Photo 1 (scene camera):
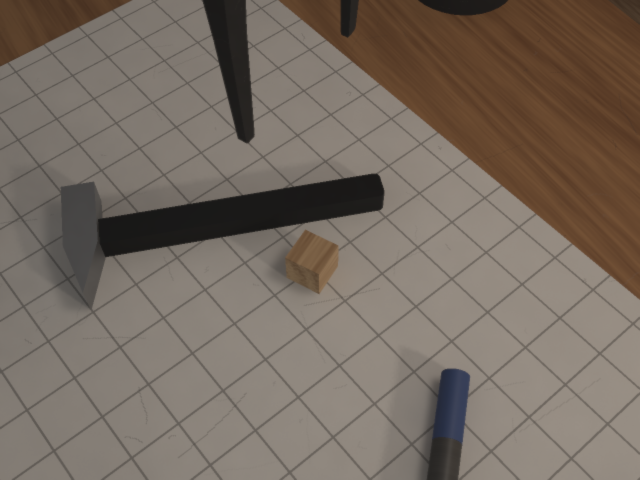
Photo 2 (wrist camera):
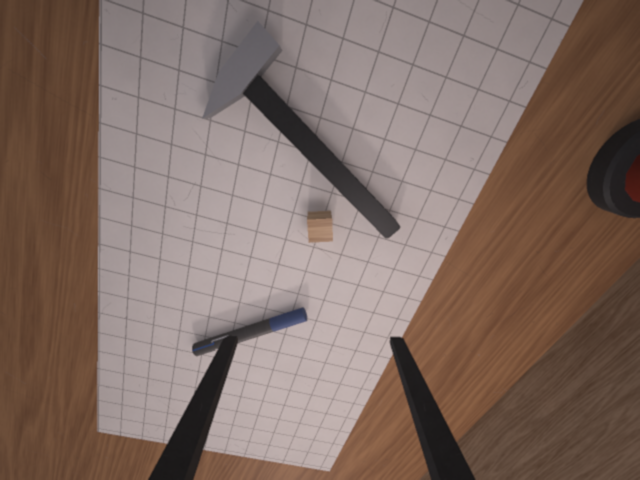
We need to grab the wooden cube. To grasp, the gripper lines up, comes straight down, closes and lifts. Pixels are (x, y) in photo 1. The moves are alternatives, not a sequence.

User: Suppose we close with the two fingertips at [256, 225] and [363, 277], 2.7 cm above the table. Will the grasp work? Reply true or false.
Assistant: false

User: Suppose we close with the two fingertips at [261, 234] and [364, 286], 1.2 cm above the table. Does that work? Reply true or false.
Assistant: true

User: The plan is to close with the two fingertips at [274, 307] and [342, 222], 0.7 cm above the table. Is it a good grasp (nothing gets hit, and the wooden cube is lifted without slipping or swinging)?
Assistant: Yes

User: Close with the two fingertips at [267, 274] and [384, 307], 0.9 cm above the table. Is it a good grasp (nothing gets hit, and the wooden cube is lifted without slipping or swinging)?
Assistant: No

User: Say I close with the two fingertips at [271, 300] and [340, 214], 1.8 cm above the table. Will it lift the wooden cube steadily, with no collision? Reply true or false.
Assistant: true

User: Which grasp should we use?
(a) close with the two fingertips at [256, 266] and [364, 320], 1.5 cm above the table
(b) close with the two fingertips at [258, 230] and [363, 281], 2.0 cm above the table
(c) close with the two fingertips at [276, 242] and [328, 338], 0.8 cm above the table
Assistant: (b)

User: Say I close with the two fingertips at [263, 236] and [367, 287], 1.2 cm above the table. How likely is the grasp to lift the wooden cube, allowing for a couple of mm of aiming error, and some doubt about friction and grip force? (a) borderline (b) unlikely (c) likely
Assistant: c
